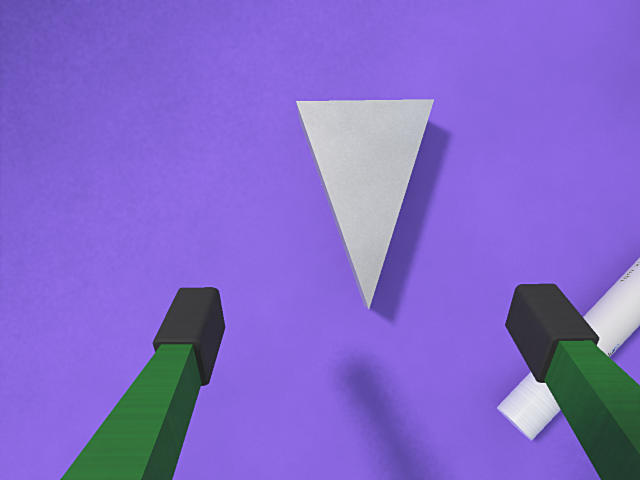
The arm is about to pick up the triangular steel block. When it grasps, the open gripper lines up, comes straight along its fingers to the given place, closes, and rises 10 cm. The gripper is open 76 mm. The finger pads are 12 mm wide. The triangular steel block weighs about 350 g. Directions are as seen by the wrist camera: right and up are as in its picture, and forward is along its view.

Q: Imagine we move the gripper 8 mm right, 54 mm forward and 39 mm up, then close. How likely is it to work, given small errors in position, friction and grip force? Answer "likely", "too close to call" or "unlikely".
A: too close to call

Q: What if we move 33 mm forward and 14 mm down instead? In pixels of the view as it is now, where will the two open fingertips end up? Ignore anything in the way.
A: (244, 331) and (463, 329)

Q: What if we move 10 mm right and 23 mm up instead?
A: (259, 223) and (546, 220)

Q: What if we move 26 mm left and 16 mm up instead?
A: (126, 249) and (411, 246)

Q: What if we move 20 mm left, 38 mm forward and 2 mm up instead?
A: (190, 285) and (403, 282)

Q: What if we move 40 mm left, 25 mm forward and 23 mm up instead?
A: (119, 225) and (352, 222)

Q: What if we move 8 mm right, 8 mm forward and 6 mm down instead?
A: (257, 326) and (525, 323)

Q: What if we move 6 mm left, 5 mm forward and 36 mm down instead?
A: (206, 435) and (480, 433)
